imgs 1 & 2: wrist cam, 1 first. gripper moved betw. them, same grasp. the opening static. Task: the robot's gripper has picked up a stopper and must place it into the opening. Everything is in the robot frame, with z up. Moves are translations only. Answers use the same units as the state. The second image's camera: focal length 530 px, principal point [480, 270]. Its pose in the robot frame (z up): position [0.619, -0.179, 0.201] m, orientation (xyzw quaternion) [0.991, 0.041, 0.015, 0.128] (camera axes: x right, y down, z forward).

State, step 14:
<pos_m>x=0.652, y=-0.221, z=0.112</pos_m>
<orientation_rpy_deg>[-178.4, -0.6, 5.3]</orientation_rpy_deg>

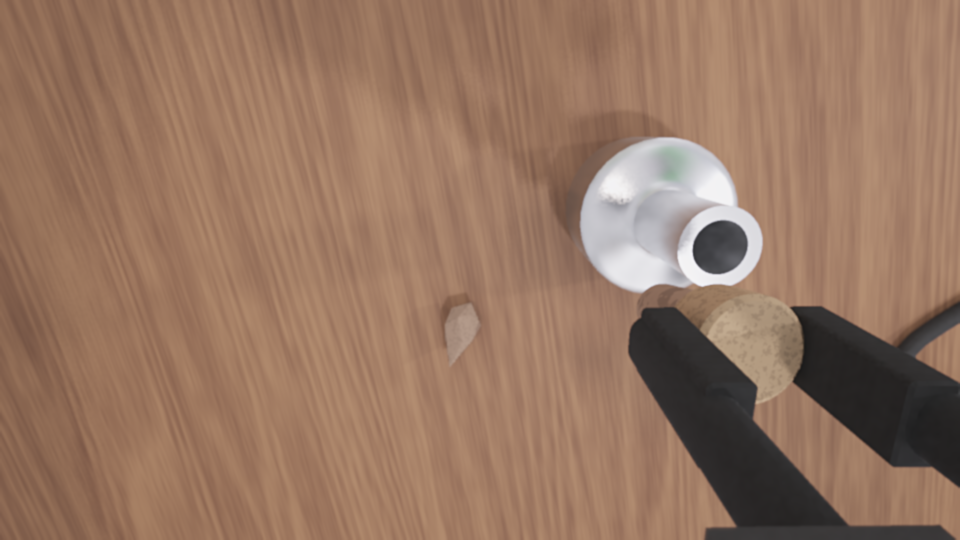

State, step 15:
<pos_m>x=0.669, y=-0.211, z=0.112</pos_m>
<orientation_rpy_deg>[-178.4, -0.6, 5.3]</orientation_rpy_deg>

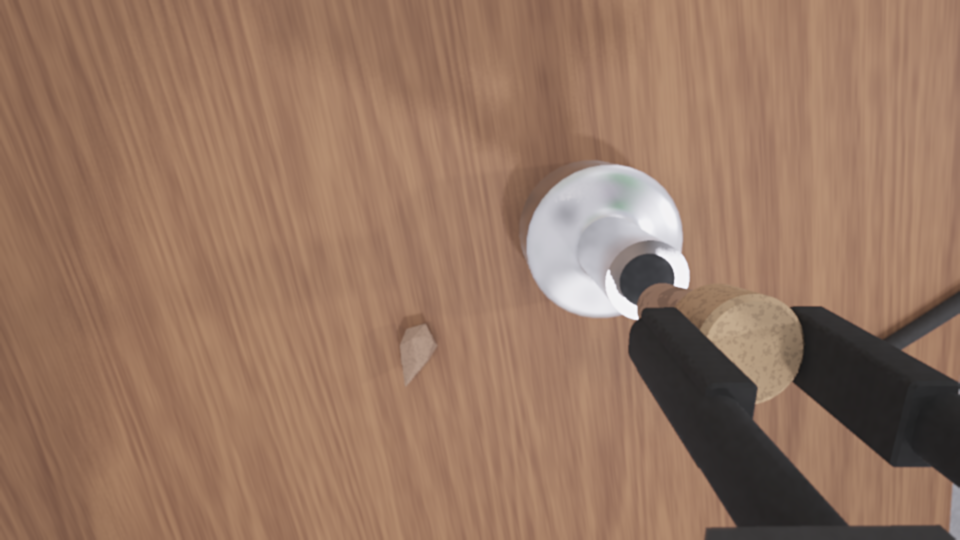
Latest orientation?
[-178.4, -0.6, 5.3]
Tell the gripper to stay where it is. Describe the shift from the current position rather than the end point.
x=0.000, y=0.000, z=0.000
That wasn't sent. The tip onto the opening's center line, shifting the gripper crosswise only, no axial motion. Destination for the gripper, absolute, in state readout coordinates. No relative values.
x=0.669, y=-0.207, z=0.112
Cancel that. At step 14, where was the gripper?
x=0.652, y=-0.221, z=0.112
